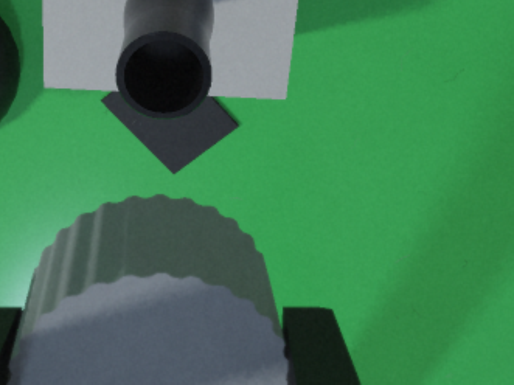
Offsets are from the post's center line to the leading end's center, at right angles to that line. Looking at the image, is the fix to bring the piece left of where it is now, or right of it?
The fix is to bring it left.
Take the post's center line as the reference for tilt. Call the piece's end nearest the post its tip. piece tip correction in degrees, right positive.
3
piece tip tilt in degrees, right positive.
-3
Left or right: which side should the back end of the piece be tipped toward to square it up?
Left
